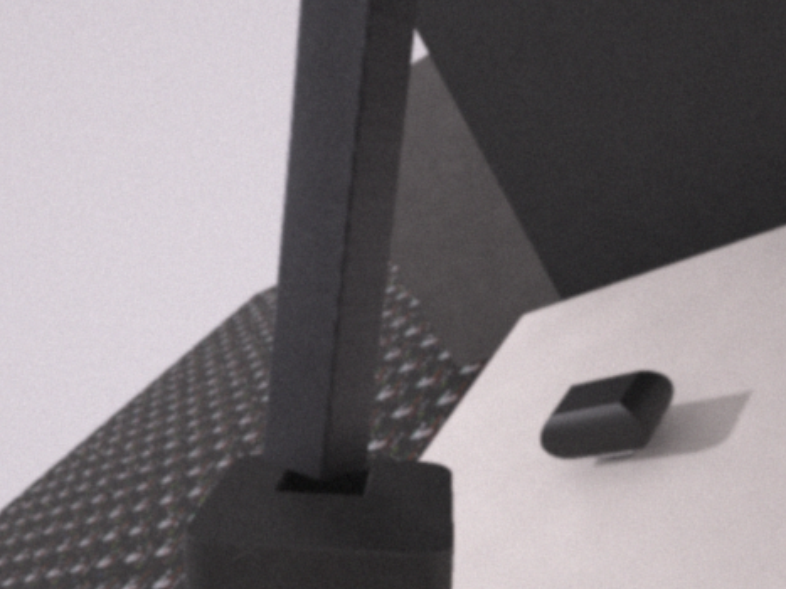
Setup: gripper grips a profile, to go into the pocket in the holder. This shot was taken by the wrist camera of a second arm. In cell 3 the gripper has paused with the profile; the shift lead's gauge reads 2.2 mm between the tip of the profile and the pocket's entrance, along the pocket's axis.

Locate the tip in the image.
(315, 461)
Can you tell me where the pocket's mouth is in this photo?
(325, 478)
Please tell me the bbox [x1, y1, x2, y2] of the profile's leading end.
[259, 444, 368, 481]
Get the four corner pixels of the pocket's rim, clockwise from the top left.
(291, 464), (369, 468), (363, 494), (278, 490)
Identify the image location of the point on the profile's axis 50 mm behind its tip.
(354, 48)
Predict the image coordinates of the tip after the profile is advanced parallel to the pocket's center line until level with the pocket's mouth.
(314, 478)
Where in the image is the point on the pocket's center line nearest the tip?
(326, 462)
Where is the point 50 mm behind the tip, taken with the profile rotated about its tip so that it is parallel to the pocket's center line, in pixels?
(319, 47)
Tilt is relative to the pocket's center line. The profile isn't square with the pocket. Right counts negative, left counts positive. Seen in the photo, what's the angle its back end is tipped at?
-4.7°
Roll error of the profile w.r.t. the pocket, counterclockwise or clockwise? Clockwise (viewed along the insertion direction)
Clockwise
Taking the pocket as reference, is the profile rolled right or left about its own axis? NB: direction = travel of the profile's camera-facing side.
Left
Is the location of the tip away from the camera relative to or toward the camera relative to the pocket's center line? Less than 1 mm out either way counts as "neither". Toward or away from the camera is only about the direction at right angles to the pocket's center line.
neither
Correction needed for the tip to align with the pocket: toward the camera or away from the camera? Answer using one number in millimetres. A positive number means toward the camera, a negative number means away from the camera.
0
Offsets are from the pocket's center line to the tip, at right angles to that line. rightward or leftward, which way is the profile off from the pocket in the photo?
leftward
